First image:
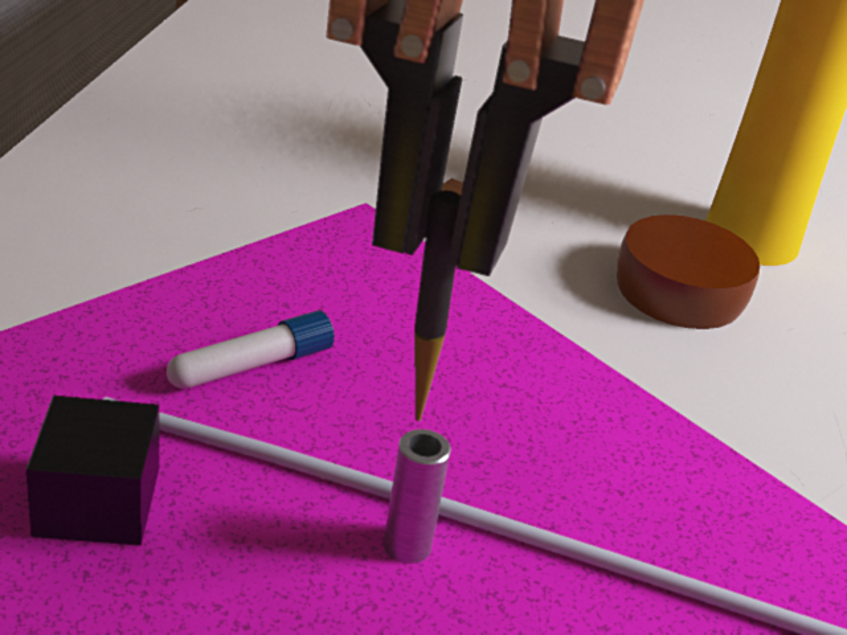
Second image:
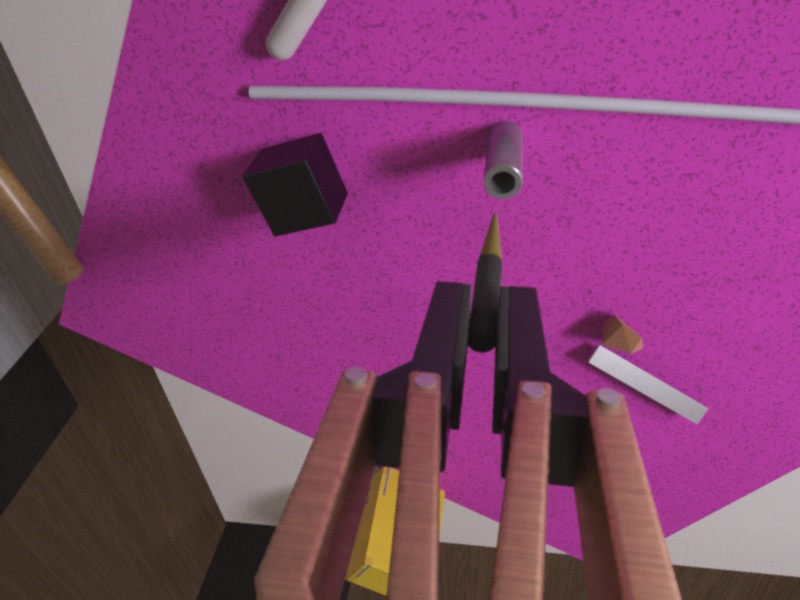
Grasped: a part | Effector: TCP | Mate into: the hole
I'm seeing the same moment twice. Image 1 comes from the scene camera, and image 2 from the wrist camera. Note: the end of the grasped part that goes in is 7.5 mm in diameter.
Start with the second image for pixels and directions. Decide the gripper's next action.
Shift the part 2.2 mm right and 5.6 mm closer to the camera. Then slide it straight in.
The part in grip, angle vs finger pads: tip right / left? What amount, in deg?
right, 1 deg
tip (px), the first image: (417, 419)
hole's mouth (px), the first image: (425, 445)
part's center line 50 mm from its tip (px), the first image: (440, 253)
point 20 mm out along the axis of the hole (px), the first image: (435, 386)
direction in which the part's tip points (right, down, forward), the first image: [-0.10, 0.82, 0.57]
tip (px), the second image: (494, 215)
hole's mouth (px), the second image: (502, 182)
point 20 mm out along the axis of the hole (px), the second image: (501, 212)
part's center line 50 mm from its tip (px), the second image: (484, 308)
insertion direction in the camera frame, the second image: [0.15, -0.63, 0.76]
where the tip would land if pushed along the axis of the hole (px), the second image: (496, 196)
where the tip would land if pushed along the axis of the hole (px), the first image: (411, 456)
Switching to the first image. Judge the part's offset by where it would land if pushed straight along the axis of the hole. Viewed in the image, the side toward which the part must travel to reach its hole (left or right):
Right
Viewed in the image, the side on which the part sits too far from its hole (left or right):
Left
